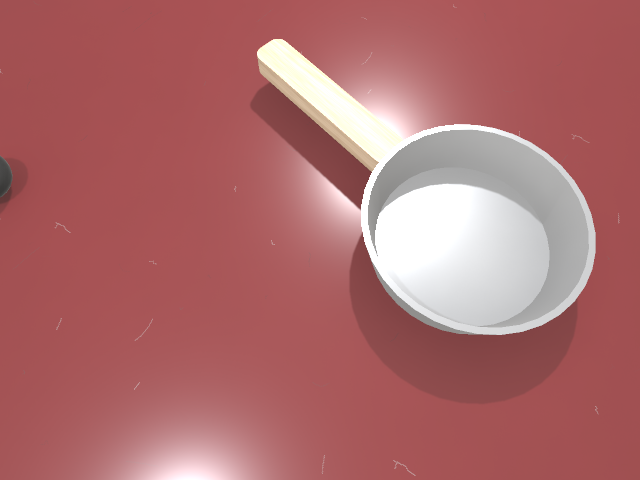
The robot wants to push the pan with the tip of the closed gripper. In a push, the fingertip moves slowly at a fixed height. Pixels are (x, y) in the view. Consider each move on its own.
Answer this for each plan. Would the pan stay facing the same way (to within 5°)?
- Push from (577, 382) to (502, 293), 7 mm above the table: Yes.
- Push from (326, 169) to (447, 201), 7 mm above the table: No.
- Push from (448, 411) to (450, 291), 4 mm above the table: Yes.
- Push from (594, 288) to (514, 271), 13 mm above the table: No.
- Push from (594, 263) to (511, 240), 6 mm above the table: Yes.
